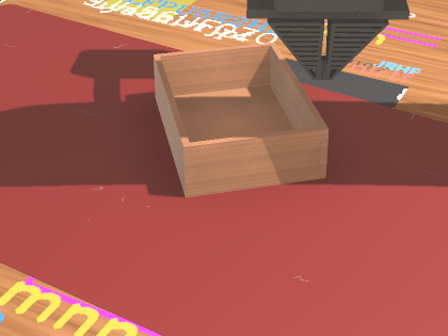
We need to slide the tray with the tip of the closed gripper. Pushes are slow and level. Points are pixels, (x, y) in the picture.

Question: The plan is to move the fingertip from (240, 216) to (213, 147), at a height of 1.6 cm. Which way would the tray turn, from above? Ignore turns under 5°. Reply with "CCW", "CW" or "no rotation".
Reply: CW
